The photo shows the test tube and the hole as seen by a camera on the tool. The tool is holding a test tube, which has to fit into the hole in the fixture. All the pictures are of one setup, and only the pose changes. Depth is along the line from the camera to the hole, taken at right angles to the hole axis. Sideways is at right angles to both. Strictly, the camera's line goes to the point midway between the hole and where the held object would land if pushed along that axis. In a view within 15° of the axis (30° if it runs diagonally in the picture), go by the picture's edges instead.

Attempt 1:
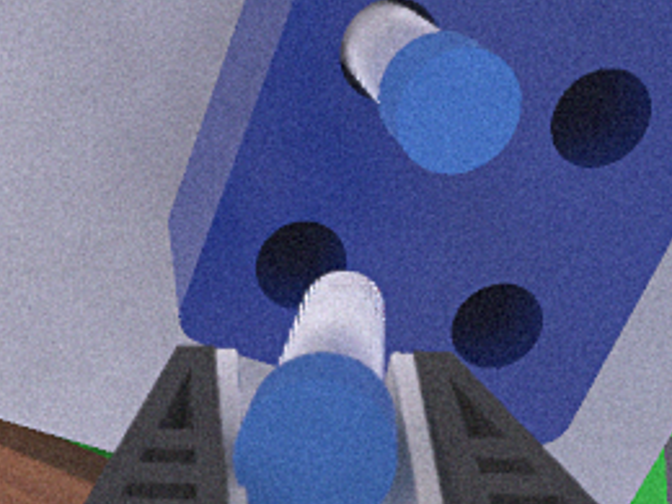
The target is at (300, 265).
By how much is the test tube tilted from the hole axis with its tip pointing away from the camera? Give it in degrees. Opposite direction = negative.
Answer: 13
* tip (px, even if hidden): (342, 311)

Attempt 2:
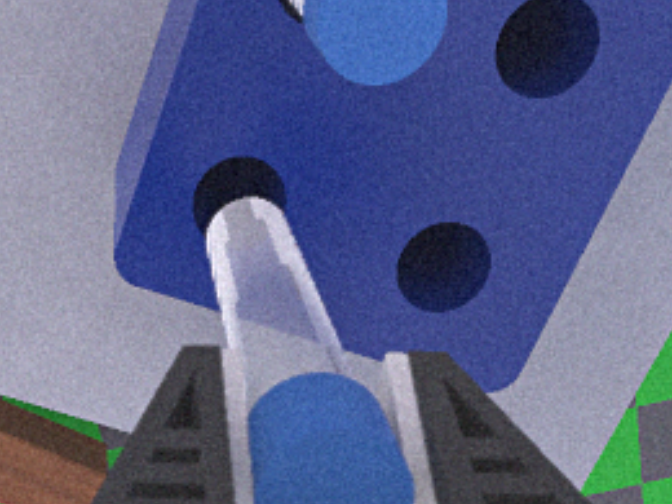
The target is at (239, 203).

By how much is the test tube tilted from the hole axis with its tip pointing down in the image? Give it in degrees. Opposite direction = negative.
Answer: 0

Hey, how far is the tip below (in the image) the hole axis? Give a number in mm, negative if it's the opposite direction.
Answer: 0.4
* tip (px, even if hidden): (247, 237)

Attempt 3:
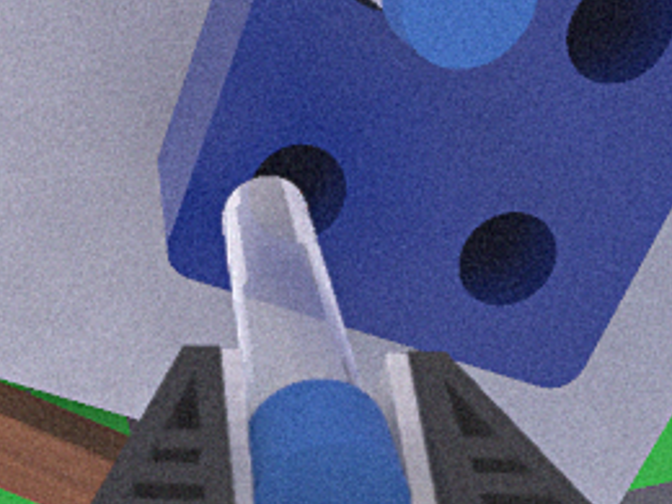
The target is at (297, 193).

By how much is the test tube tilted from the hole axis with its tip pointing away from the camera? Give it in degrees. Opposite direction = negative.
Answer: -2
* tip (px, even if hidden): (264, 215)

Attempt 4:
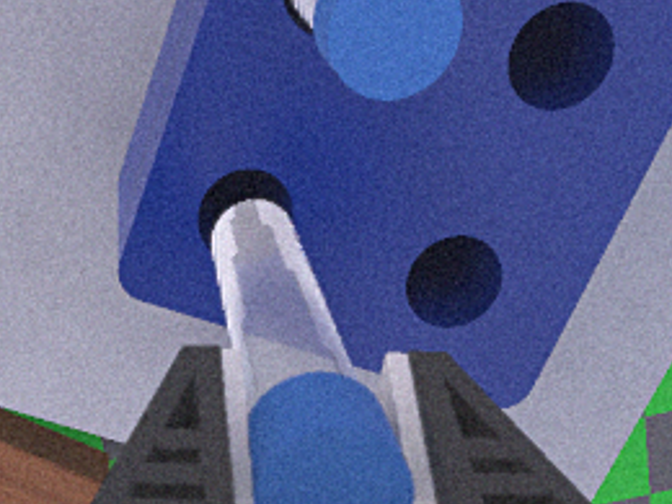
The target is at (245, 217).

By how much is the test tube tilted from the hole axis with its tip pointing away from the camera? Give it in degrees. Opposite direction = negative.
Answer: 0

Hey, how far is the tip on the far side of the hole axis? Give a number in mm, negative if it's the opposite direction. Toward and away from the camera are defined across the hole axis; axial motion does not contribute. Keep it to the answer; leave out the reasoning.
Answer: 0.0
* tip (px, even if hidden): (252, 239)

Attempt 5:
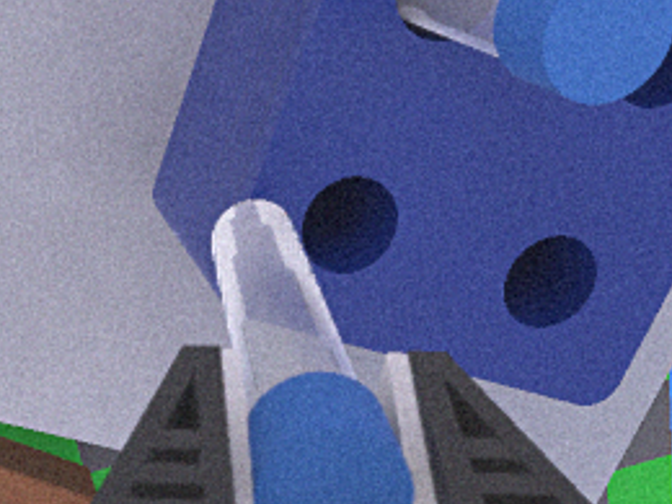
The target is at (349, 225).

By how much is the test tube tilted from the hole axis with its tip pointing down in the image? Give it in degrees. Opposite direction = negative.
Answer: 0

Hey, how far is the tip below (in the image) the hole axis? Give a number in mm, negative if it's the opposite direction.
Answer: 0.1
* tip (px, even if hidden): (252, 239)

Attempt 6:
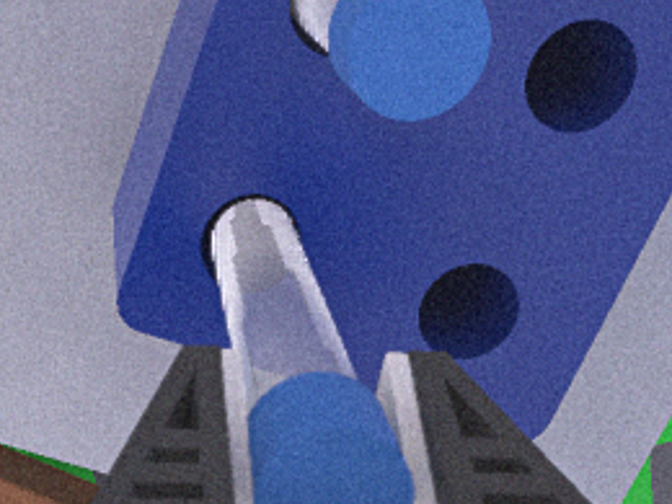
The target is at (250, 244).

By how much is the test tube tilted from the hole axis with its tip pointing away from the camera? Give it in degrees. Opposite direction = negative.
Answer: -1

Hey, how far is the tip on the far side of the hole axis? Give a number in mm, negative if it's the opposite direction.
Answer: -0.7
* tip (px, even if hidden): (252, 239)

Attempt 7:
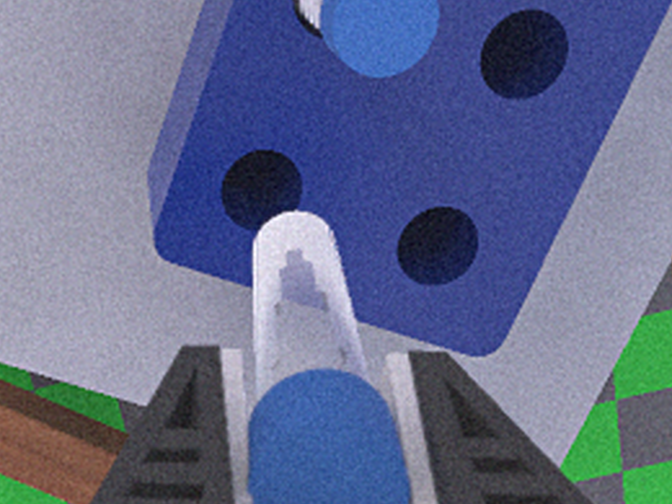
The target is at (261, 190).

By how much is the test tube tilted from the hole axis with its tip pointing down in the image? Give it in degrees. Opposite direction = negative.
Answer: 0

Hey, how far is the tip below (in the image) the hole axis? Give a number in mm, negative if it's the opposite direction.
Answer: -2.3
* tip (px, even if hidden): (293, 251)

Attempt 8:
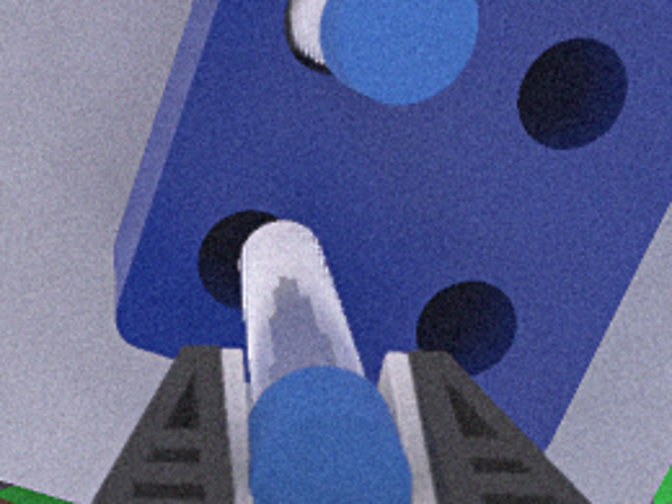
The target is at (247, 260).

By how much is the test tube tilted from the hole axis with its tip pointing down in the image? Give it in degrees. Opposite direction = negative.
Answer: -3

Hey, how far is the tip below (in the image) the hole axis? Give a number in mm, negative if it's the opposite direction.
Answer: -0.2
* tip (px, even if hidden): (280, 260)
